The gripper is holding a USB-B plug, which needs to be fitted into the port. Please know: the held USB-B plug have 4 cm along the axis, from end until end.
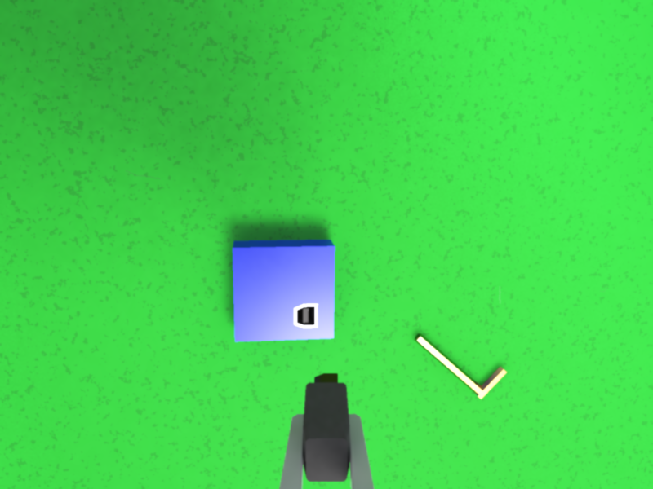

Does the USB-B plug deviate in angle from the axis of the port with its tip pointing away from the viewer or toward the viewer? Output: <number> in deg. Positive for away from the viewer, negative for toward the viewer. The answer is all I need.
0.0
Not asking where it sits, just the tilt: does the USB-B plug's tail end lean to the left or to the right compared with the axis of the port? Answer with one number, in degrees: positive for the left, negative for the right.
+7.0
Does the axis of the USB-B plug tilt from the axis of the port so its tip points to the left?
no
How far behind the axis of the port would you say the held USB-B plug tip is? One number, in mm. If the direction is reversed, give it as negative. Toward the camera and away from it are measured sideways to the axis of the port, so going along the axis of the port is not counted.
-1.4
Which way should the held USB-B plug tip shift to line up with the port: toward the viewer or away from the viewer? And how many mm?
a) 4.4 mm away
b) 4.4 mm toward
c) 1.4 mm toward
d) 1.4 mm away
d
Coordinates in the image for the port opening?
(305, 316)
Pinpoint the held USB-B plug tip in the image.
(326, 384)
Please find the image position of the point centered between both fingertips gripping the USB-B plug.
(326, 420)
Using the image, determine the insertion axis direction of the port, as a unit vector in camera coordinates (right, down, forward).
[-0.12, -0.21, 0.97]
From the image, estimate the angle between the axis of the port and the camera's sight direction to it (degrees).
19.7°
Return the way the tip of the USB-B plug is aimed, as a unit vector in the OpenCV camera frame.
[0.00, -0.24, 0.97]
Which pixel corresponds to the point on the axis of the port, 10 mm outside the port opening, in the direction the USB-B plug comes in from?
(308, 323)
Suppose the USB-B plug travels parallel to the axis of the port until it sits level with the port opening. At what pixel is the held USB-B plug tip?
(306, 312)
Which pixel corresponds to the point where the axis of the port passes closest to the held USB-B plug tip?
(325, 388)
